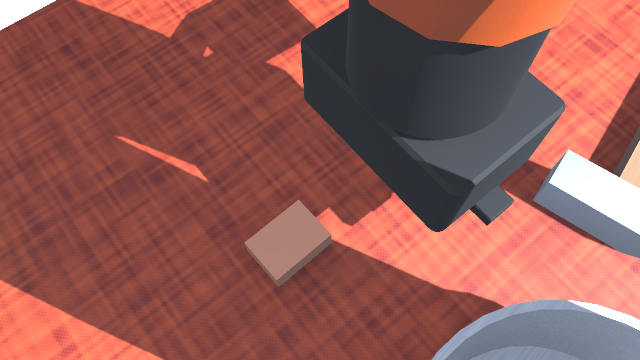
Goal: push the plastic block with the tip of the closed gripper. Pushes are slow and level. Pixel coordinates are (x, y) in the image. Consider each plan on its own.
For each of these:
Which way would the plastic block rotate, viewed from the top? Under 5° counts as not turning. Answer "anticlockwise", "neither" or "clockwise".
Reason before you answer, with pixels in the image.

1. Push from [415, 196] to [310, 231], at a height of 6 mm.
Center of mass: [288, 242]
Looking along the push, its line passes 2 mm right of the center of mass.
That leaves almost no lever to turn it.
Answer: neither

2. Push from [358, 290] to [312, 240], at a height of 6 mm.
Center of mass: [288, 242]
Looking along the push, its line passes 9 mm right of the center of mass.
Pushing on the right turns it counterclockwise.
Answer: anticlockwise
